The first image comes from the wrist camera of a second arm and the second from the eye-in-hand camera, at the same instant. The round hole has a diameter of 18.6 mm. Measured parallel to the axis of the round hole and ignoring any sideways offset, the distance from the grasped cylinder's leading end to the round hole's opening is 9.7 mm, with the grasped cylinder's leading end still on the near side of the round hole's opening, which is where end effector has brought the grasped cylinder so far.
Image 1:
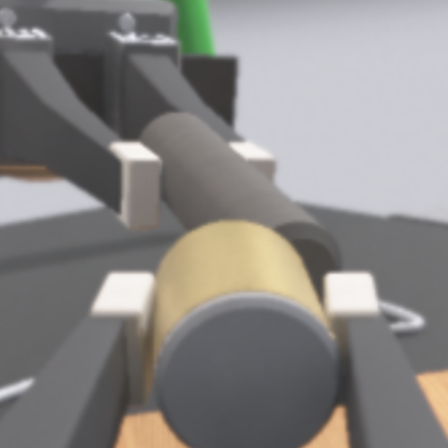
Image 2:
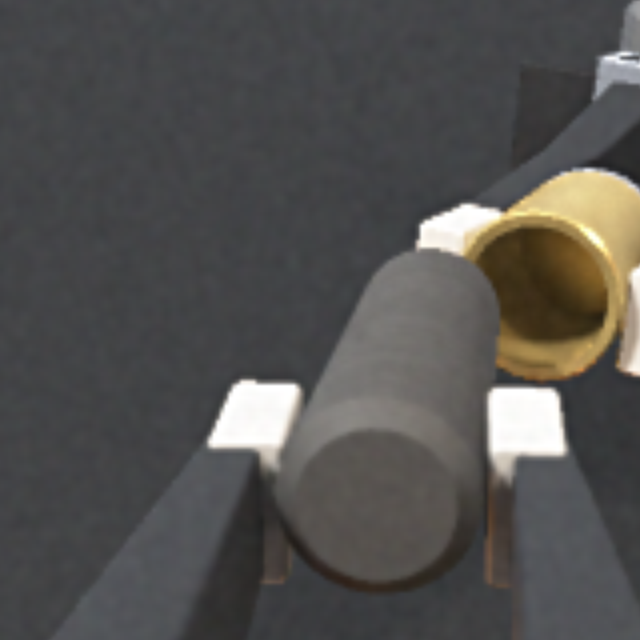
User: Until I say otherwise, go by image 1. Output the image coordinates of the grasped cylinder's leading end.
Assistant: [296, 278]
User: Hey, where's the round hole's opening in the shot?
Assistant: [231, 294]
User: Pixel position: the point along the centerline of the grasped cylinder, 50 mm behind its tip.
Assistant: [200, 177]
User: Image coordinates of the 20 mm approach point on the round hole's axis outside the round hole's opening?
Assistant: [222, 250]
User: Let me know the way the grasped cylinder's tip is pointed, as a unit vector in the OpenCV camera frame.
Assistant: [0.37, 0.44, -0.82]
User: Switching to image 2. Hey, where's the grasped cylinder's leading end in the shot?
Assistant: [431, 314]
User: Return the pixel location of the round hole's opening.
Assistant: [536, 298]
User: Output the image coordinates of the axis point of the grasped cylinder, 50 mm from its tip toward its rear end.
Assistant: [396, 436]
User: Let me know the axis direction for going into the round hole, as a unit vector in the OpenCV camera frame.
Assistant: [0.31, -0.38, 0.87]
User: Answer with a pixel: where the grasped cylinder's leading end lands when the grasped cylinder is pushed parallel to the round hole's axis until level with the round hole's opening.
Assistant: [455, 294]
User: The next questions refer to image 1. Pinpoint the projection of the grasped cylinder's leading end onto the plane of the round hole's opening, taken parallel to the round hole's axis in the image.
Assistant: [305, 300]
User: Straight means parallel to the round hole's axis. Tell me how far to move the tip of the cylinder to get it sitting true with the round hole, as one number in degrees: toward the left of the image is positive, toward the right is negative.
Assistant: 13°
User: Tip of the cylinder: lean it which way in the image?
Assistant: Left
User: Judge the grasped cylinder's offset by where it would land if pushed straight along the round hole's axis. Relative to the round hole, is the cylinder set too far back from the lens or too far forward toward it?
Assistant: Too far back from the lens, 4.3 mm.
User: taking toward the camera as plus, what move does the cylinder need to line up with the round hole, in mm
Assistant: +4.3 mm
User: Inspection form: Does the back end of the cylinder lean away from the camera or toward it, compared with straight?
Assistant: The back end leans 8° toward the camera.
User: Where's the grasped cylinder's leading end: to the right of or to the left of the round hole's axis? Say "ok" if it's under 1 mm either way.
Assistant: right
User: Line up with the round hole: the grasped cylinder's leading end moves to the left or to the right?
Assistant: left
